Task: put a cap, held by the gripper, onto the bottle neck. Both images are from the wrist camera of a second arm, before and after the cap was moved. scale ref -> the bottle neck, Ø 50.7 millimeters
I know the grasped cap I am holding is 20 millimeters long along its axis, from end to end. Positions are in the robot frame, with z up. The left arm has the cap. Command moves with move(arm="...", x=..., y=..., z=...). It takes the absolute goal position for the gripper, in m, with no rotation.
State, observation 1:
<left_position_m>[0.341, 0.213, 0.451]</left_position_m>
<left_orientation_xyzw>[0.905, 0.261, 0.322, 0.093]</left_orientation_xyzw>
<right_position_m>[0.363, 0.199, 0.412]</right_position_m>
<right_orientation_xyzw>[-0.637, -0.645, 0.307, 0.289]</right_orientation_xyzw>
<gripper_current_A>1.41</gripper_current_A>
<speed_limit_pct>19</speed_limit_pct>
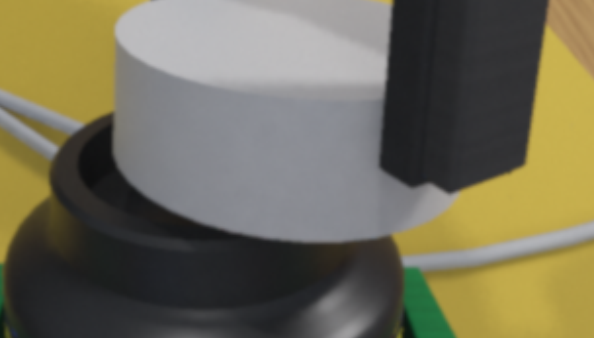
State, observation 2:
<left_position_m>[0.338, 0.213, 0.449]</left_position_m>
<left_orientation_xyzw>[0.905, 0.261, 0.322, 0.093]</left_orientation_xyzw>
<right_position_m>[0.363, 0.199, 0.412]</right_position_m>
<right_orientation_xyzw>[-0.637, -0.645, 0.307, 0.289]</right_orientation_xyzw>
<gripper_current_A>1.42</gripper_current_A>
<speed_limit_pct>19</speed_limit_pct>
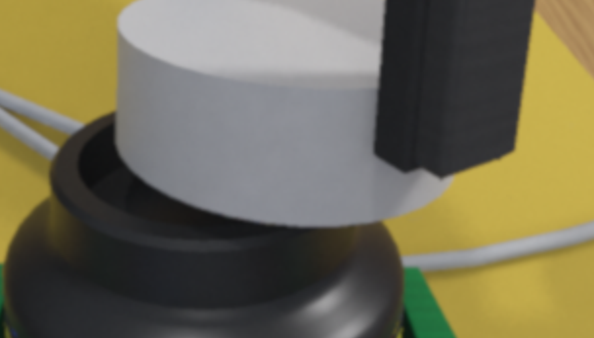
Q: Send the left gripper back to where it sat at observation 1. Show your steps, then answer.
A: Now at [0.338, 0.213, 0.449]
Move by [0.003, 0.000, 0.002]
x: 0.338 + 0.003 = 0.341
y: 0.213 + 0.000 = 0.213
z: 0.449 + 0.002 = 0.451
=> move(arm="left", x=0.341, y=0.213, z=0.451)
